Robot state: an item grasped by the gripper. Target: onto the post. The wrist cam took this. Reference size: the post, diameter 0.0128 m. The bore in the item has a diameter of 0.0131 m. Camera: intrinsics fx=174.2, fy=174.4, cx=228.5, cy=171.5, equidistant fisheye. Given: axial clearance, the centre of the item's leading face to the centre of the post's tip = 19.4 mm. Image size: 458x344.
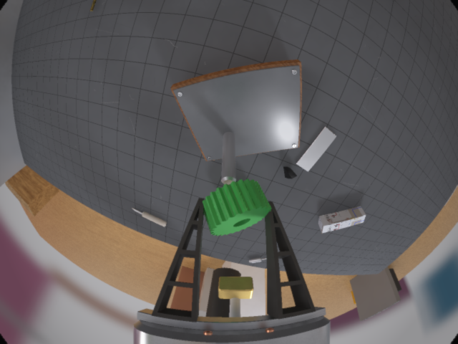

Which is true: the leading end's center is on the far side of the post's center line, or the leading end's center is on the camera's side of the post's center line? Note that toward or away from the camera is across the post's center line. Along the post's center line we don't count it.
camera's side

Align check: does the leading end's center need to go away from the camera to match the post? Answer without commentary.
yes

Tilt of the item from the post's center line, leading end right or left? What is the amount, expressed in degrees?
left, 21 degrees

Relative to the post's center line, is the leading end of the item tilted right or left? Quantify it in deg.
left, 21 degrees

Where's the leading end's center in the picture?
[231, 197]

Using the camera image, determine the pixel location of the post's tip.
[228, 182]

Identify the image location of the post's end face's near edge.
[228, 179]

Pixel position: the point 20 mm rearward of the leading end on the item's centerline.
[241, 220]

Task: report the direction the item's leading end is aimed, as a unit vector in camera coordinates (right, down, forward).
[-0.35, -0.78, 0.52]

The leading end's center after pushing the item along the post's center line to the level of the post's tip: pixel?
[231, 176]

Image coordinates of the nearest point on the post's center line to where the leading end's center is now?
[228, 202]

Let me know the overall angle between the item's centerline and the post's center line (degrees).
21 degrees
